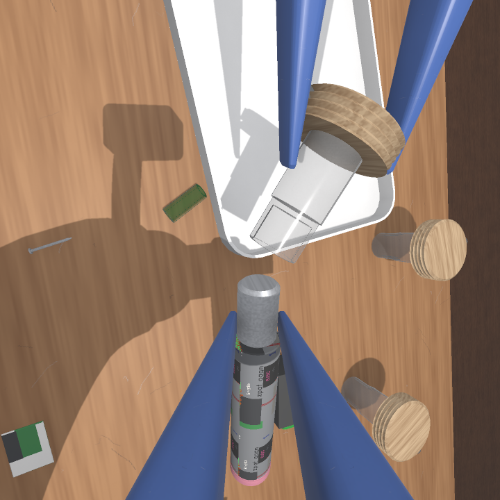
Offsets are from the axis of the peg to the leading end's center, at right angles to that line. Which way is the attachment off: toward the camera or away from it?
Away from the camera, 2 mm.

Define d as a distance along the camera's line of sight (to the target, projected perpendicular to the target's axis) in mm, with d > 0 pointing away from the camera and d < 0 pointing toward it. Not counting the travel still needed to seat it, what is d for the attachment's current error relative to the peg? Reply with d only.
2

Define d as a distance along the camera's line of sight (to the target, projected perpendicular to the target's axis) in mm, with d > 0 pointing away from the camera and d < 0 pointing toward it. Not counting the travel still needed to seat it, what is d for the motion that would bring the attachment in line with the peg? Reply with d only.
-2

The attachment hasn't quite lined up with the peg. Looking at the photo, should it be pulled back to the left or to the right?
It should be pulled back to the left.

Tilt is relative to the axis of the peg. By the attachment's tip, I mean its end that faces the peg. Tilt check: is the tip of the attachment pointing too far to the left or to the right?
left

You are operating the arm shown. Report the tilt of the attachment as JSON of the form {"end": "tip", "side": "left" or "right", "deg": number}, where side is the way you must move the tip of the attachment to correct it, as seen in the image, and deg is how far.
{"end": "tip", "side": "right", "deg": 28}

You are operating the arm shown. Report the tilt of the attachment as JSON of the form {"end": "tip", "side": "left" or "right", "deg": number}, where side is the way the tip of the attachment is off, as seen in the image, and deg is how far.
{"end": "tip", "side": "left", "deg": 28}

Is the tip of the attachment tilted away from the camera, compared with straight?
No

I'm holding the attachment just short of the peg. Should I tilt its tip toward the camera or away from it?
Away from the camera.

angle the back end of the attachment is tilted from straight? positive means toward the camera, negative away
-15°
